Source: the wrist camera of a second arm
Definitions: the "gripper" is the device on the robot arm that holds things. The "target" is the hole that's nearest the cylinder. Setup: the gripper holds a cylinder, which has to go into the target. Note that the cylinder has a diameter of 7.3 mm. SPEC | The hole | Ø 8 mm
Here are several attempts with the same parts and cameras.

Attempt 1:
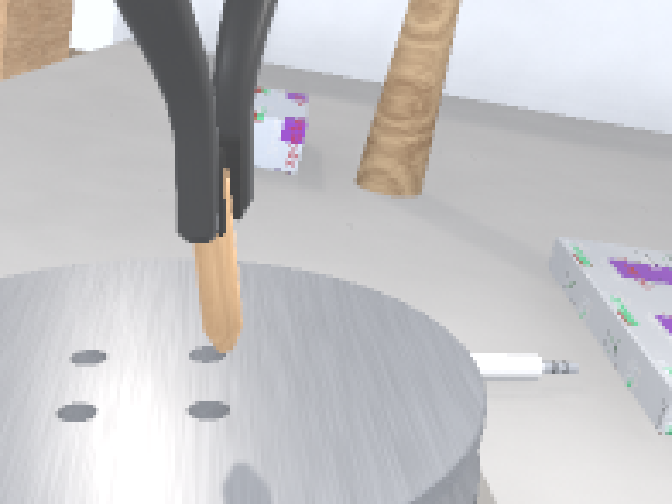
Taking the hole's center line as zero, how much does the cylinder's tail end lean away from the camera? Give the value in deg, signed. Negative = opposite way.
3
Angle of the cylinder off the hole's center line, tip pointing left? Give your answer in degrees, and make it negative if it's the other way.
-5
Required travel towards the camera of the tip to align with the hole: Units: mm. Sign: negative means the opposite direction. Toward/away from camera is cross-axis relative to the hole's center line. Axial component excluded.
-0.7
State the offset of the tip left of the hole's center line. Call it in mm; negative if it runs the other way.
-3.3

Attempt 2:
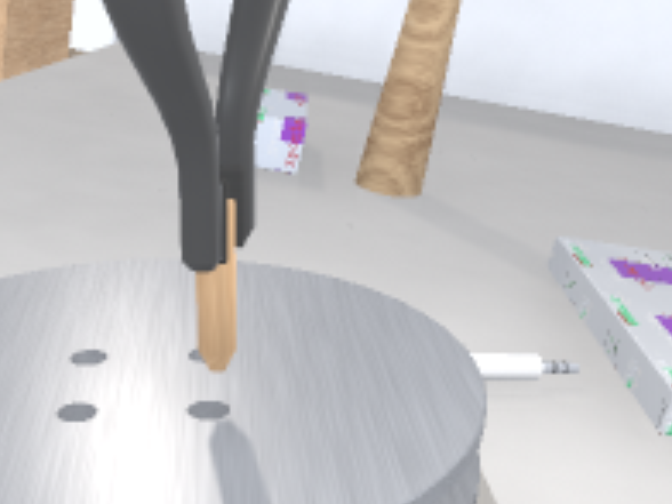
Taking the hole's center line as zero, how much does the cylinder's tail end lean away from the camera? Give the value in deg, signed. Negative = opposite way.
0
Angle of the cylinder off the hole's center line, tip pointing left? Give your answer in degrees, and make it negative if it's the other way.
0
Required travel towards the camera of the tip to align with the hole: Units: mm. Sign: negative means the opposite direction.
4.6
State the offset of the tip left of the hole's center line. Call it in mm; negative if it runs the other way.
-1.9

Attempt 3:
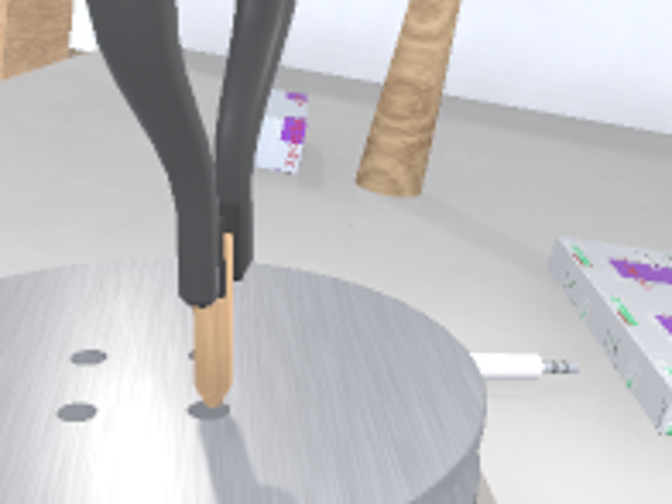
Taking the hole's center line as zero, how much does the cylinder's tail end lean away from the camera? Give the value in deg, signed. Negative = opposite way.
3
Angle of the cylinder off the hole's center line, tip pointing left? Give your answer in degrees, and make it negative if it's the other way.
1
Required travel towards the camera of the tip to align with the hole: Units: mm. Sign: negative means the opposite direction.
1.1
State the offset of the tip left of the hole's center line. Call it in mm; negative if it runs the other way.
-0.9

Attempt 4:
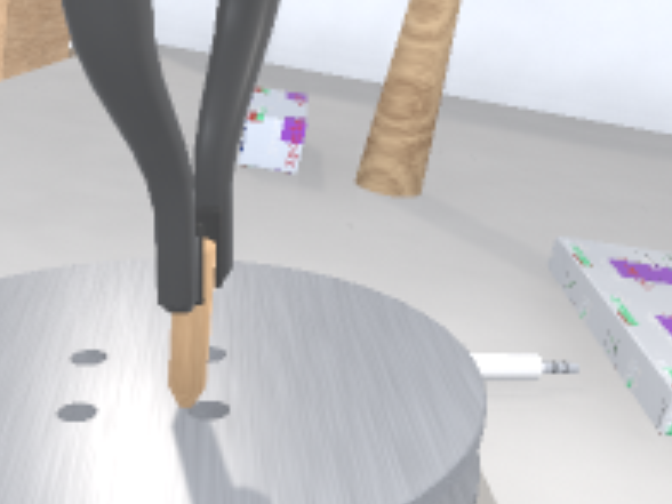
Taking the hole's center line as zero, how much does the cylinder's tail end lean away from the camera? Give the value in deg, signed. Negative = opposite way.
-3
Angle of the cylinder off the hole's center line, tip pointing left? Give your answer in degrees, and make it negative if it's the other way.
5
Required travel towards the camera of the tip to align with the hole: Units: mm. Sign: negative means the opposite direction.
2.1
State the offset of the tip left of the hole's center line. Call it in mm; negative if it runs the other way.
4.3

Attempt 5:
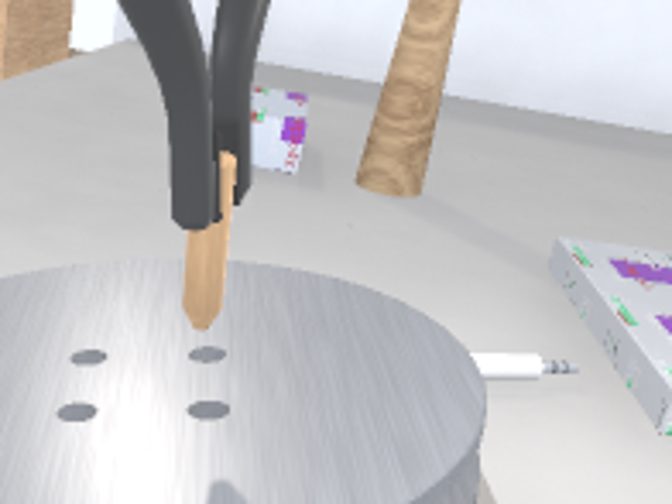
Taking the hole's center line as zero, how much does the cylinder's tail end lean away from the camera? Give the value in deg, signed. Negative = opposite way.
-9
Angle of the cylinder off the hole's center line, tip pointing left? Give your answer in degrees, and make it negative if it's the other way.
5
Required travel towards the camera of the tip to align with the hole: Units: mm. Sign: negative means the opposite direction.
0.8
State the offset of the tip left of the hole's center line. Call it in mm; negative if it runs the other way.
1.1

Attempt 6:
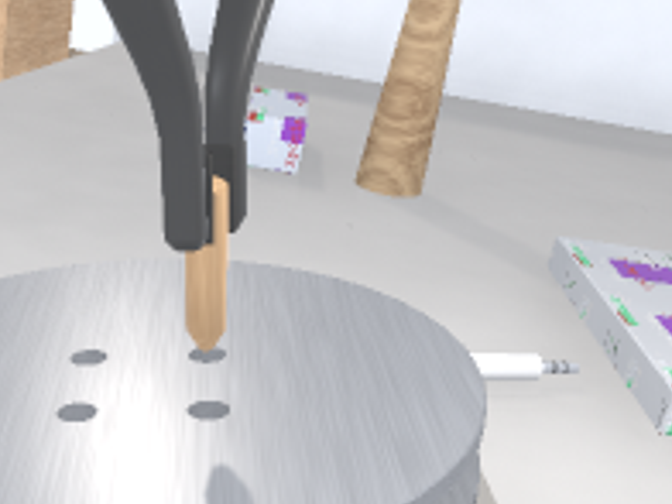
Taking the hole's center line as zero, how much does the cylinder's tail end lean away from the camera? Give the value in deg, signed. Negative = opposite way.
-12
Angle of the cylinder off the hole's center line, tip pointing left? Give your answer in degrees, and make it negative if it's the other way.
1
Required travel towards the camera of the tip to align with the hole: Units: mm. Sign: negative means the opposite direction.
-0.1
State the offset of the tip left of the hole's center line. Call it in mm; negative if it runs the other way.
0.2

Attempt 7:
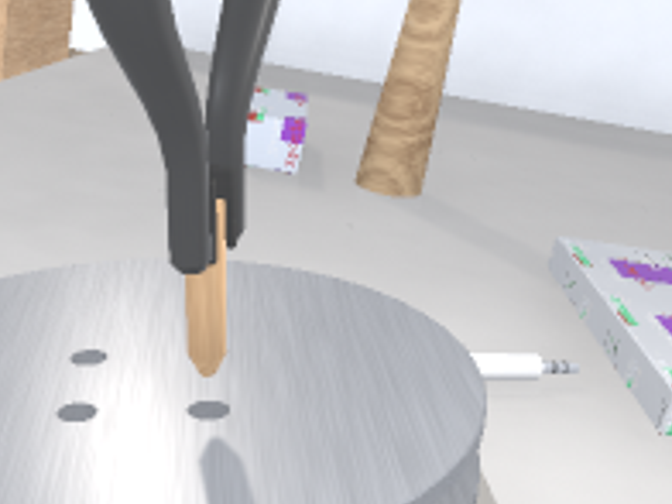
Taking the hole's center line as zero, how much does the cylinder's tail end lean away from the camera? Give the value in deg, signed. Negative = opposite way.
0
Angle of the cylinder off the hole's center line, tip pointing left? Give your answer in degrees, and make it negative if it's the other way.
0
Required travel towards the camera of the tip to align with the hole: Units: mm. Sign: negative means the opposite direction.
0.0
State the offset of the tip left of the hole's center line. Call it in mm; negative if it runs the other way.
0.0

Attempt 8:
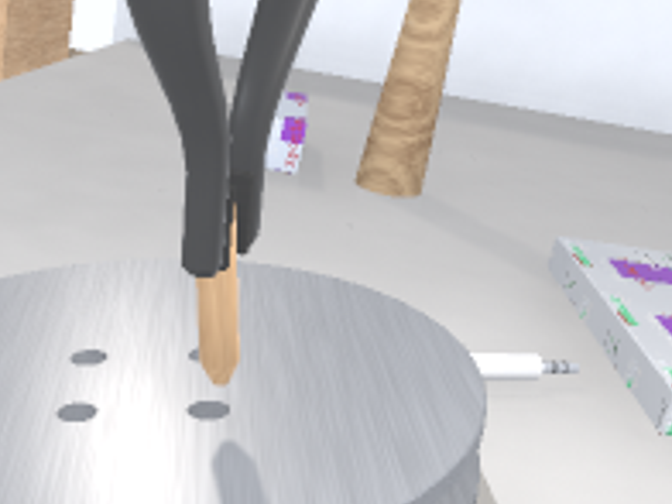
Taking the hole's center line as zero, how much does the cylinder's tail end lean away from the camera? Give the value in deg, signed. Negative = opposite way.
5
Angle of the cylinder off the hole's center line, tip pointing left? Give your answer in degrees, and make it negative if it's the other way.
-1
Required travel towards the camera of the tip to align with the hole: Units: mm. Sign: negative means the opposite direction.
-2.5
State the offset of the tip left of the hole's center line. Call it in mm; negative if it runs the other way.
-2.3
